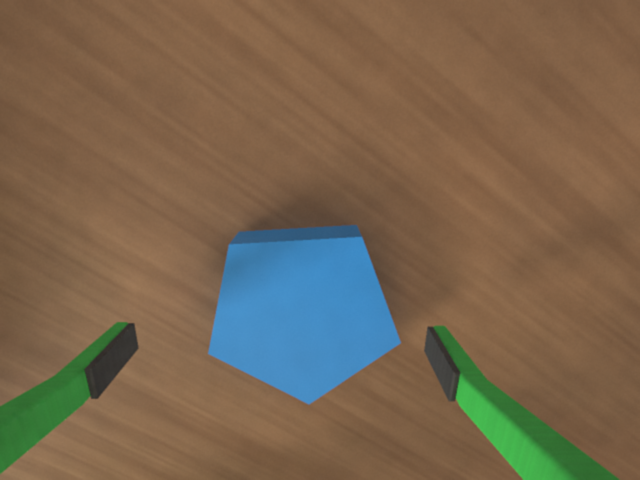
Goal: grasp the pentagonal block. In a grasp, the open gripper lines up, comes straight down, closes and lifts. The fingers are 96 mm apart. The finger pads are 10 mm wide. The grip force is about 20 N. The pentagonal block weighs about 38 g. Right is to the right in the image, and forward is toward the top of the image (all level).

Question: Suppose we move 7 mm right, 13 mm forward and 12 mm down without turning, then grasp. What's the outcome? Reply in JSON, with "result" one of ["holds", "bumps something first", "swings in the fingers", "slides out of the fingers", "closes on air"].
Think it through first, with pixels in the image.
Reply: Open fingertips: (169, 283) and (438, 286)
Their height above the table: 5 mm
Way in: clear.
The fingers overlap it by 9 mm from their tips.
Width at the pads: 57 mm
Once gripped, the pads press on it about 20° from head-on.
Weight: about 38 g
Center of mass: (302, 310), 9 mm horizontally from the middle of where it's gripped
The pads can hold that.
Answer: {"result": "holds"}
